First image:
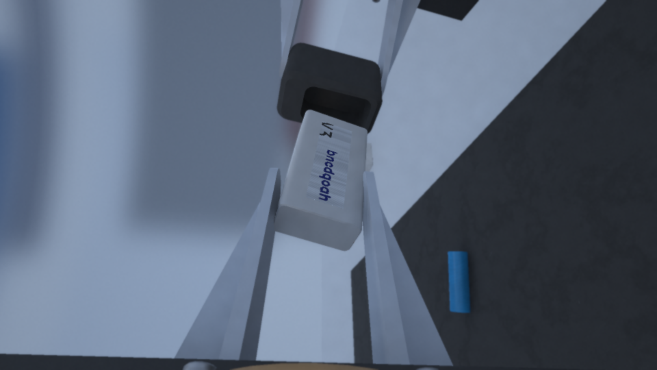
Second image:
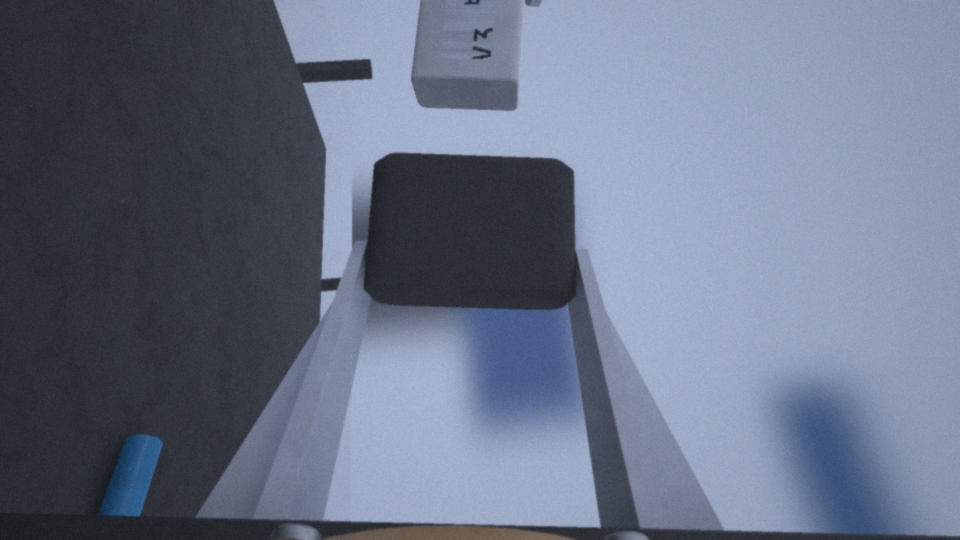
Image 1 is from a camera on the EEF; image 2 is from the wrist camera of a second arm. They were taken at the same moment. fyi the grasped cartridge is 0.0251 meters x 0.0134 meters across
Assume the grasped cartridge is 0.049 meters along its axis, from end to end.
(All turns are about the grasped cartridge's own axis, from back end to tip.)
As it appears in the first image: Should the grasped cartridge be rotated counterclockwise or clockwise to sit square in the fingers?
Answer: counterclockwise
